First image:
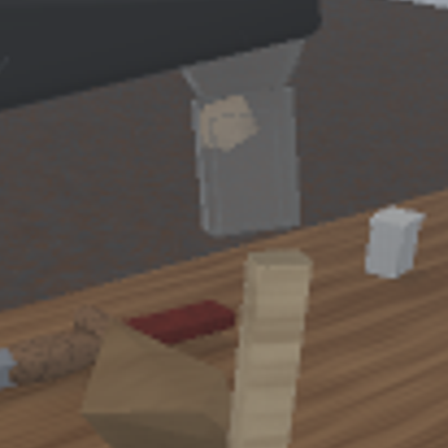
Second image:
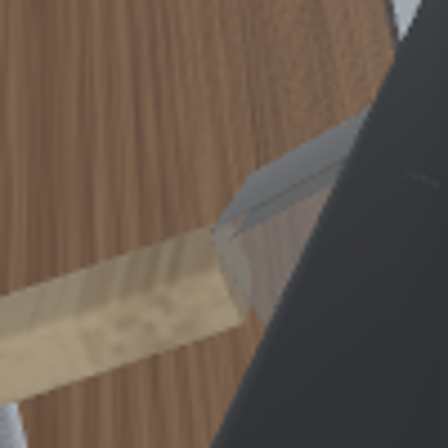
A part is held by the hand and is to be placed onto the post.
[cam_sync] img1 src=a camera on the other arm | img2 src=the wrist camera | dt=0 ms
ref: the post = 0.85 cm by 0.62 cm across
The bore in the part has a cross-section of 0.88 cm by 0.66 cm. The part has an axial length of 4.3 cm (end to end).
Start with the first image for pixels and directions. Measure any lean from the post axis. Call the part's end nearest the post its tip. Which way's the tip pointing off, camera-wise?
Toward the camera.

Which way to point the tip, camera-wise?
Away from the camera.

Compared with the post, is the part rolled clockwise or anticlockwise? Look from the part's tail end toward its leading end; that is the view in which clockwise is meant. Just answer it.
clockwise

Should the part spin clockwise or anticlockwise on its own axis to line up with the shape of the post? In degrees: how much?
anticlockwise, 11°

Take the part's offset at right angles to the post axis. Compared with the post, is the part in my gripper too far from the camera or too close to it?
It's too far from the camera.

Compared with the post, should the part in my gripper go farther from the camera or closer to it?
It should go closer to the camera.

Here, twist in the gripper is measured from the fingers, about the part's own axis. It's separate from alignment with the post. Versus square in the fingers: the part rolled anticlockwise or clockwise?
clockwise

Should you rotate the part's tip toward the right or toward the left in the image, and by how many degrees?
Toward the left, 10°

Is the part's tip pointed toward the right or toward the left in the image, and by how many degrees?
Toward the right, 10°
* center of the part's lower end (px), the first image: (250, 227)
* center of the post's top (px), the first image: (279, 258)
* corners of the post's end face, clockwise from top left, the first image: (245, 252), (299, 249), (314, 264), (259, 266)
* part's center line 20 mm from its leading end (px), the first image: (239, 79)
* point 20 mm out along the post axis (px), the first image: (296, 114)
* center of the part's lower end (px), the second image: (262, 256)
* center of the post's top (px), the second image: (235, 270)
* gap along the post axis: 3.7 mm
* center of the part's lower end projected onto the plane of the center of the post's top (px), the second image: (220, 271)
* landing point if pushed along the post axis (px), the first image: (248, 253)
